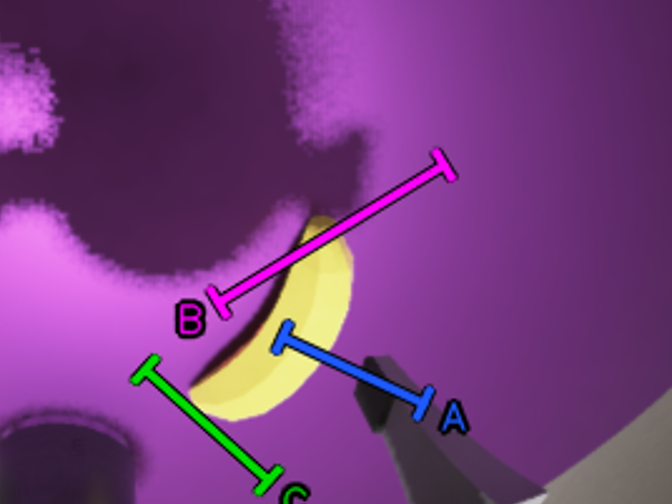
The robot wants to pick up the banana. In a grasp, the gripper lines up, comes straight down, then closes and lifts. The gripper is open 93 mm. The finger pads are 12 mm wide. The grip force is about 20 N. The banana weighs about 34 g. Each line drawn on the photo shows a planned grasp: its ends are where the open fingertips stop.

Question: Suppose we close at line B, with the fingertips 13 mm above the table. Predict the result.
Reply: A finger catches its edge, and pushes it aside.
